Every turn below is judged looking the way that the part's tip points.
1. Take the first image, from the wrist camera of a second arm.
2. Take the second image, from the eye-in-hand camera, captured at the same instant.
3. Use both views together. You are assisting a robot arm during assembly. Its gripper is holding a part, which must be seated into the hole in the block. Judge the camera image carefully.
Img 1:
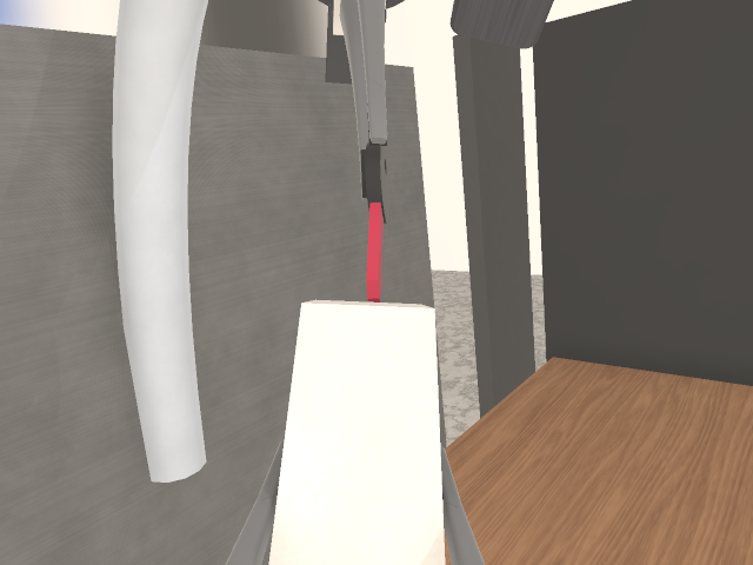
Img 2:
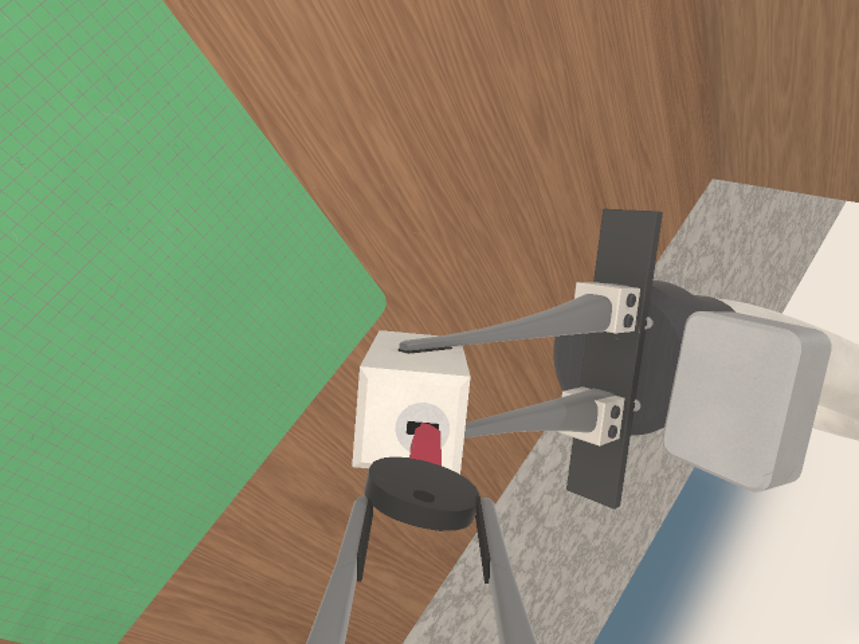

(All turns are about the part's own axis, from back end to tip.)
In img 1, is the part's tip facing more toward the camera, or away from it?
toward

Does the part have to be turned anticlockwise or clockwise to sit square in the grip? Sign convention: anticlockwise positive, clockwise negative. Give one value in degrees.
13.5

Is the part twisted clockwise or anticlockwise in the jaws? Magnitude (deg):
clockwise, 13.5°
